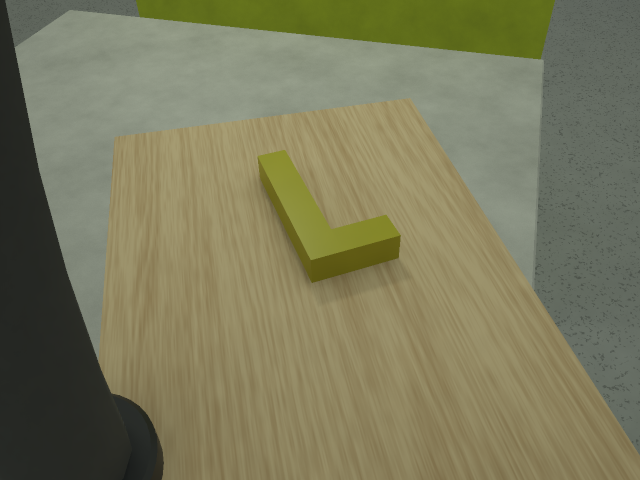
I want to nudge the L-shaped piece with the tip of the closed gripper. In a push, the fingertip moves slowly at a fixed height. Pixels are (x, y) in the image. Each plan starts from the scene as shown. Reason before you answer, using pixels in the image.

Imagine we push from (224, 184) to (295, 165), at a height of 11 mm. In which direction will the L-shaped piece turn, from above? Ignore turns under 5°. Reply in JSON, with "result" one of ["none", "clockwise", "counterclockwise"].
Center of mass: (313, 218)
Looking along the push, its line passes 73 mm left of the center of mass.
Pushing on the left turns it clockwise.
Answer: {"result": "clockwise"}

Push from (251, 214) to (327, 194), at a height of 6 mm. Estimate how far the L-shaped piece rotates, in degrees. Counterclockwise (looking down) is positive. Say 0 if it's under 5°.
Center of mass: (313, 218)
Looking along the push, its line passes 30 mm left of the center of mass.
Pushing on the left turns it clockwise.
Answer: -35
